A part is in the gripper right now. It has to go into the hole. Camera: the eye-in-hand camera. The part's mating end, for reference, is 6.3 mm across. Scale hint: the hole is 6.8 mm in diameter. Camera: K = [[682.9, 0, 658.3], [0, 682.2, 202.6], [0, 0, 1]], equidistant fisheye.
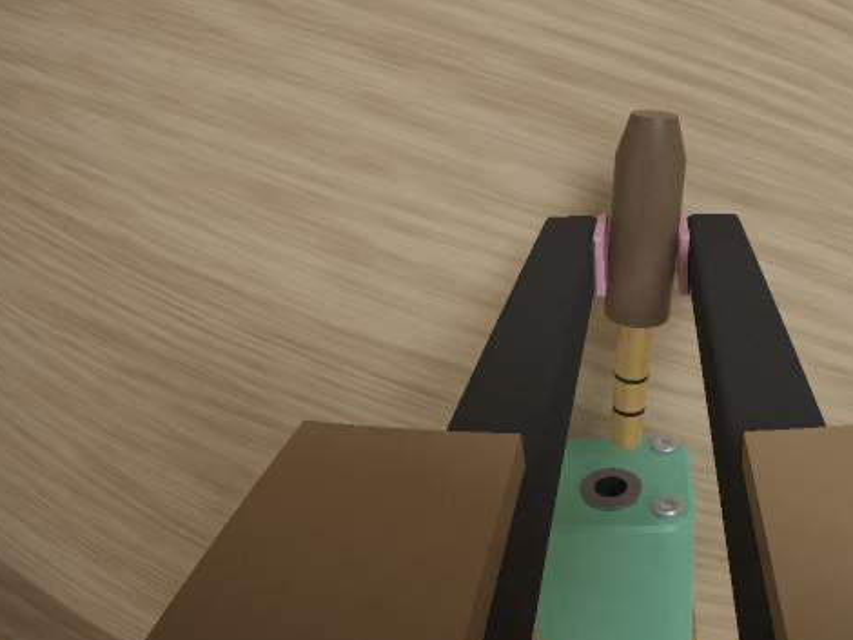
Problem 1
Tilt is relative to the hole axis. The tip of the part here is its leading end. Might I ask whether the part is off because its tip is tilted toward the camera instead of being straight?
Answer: No
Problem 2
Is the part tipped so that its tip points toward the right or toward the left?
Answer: Its tip points toward the left.
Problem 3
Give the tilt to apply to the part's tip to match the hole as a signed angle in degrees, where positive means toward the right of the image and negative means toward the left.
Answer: +6°
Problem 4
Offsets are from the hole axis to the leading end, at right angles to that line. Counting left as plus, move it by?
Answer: 3.5 mm
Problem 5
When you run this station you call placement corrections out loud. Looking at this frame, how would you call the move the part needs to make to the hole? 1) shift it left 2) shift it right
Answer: 1
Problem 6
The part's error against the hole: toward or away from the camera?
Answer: Away
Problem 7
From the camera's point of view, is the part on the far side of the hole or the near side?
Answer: The far side
